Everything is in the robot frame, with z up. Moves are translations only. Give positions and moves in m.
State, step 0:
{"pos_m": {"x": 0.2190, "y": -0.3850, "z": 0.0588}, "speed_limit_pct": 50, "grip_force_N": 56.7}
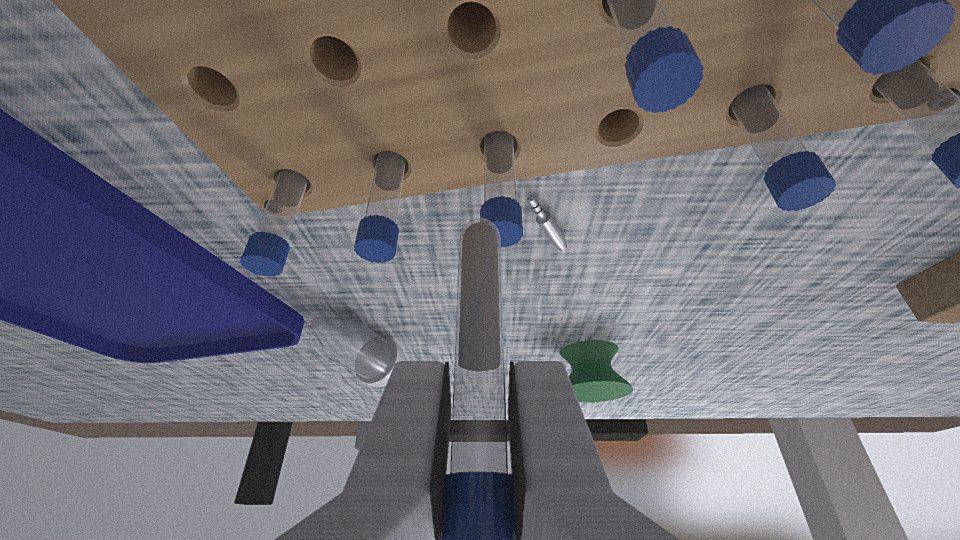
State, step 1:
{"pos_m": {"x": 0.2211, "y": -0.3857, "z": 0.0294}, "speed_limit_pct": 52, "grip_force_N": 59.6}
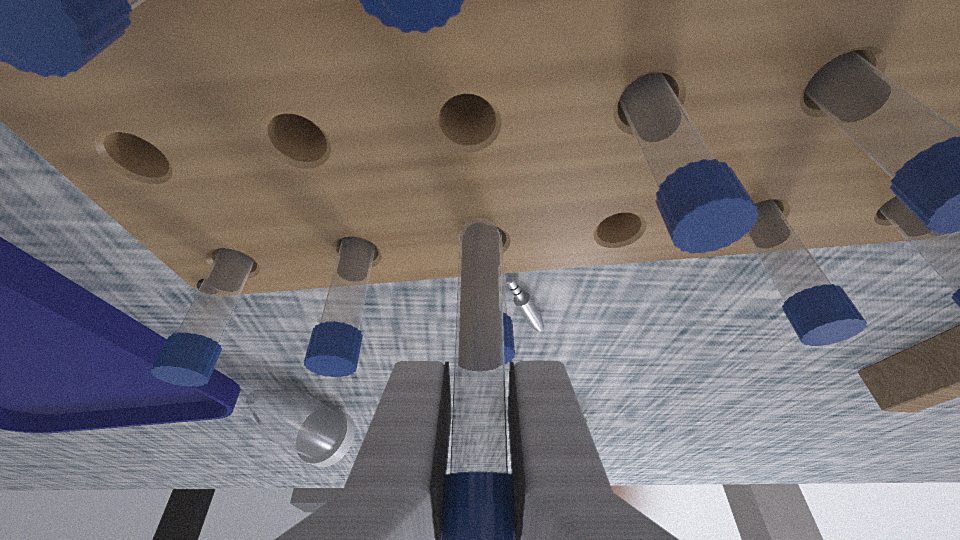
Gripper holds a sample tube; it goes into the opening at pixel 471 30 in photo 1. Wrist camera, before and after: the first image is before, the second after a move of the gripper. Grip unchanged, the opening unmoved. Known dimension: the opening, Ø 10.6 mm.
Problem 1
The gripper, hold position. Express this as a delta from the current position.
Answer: {"x": 0.0000, "y": 0.0000, "z": 0.0000}
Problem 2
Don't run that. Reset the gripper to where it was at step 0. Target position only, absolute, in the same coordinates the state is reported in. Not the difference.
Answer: {"x": 0.2190, "y": -0.3850, "z": 0.0588}
